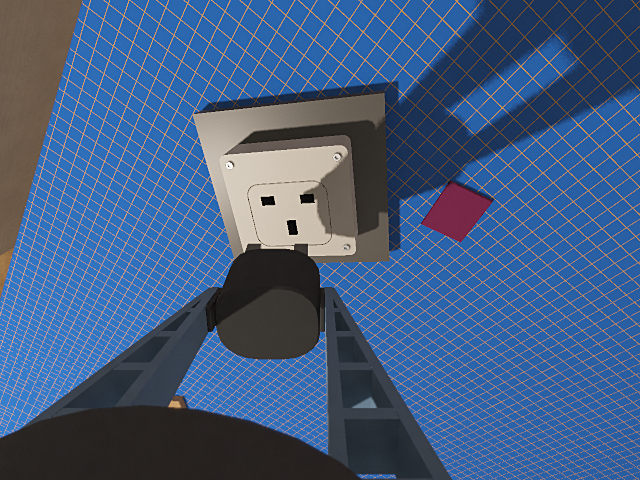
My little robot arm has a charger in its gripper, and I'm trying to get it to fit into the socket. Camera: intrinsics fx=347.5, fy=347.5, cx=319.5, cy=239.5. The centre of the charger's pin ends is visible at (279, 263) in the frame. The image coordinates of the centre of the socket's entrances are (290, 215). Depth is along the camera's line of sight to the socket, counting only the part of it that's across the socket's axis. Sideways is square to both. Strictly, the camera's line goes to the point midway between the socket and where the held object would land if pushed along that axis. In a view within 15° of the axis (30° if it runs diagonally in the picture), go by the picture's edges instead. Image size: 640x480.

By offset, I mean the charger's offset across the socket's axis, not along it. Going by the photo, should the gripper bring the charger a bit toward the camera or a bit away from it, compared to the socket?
A bit toward the camera, 8.3 mm.

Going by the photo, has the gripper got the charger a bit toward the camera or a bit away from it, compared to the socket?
A bit away from the camera, 8.3 mm.

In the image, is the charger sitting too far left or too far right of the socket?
Right

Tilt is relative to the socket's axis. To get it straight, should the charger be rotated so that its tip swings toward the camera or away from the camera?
Toward the camera

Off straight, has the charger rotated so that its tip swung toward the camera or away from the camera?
Away from the camera

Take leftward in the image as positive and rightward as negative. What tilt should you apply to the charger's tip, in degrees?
-7°

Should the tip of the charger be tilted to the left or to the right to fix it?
The tip should be tilted to the right.

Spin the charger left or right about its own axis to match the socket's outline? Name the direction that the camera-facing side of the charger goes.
left
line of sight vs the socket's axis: 30°
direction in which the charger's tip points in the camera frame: [0.00, -0.49, 0.87]
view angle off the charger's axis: 34°
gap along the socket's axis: 32.9 mm
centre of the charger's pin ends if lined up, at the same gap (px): (275, 246)
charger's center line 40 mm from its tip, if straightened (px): (254, 320)
